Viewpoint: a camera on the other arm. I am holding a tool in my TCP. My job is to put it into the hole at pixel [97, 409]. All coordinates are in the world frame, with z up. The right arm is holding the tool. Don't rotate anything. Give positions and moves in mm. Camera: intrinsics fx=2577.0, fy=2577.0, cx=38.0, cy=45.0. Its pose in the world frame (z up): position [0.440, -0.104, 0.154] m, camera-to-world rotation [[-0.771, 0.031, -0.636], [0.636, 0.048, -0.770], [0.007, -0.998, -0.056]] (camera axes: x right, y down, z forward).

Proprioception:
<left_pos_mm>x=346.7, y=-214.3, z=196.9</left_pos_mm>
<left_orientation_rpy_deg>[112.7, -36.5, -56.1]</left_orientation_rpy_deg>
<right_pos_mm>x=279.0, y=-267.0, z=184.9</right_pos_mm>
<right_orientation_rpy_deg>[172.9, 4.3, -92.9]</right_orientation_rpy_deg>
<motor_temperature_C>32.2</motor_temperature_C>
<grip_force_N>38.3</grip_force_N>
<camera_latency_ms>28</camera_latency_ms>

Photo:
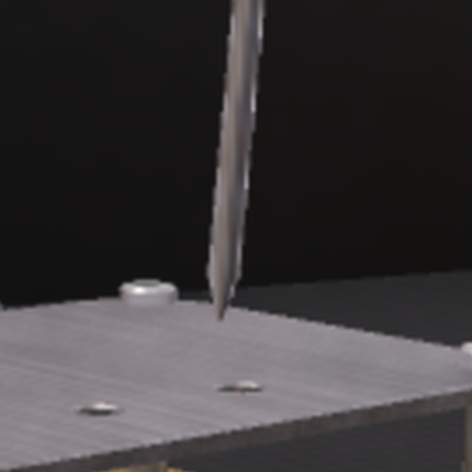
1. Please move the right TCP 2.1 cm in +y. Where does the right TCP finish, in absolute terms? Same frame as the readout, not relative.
x=279.0, y=-246.0, z=184.9
